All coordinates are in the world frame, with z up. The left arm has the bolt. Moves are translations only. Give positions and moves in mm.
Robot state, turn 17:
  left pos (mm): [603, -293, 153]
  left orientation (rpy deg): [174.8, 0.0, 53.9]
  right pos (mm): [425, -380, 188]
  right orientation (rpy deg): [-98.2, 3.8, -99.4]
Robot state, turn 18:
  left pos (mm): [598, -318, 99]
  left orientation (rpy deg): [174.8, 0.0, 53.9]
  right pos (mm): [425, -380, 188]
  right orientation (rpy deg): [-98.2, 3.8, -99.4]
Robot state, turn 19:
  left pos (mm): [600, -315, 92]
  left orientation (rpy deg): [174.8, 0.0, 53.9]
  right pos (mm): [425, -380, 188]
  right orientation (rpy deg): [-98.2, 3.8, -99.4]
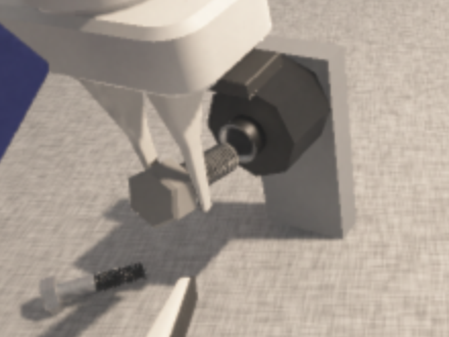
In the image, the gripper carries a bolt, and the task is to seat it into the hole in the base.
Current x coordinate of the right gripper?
425 mm
